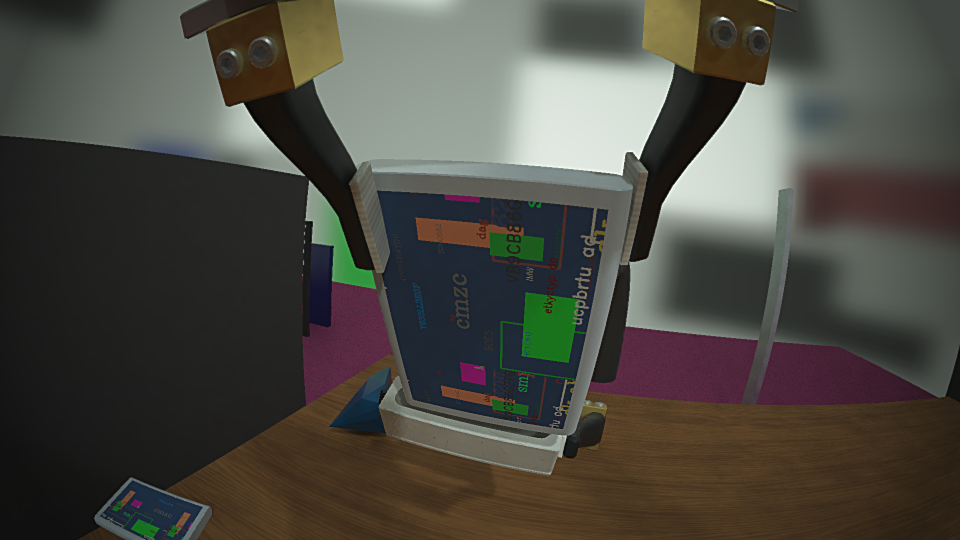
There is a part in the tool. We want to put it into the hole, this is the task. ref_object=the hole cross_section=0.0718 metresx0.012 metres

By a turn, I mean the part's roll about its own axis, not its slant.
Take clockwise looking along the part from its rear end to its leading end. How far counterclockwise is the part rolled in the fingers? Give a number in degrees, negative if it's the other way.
-13

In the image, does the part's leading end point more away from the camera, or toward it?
Away

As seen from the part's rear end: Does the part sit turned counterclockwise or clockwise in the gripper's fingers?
Clockwise

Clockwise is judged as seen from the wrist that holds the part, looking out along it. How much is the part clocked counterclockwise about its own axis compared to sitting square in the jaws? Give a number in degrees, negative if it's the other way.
-13

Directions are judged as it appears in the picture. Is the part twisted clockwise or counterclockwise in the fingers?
Clockwise
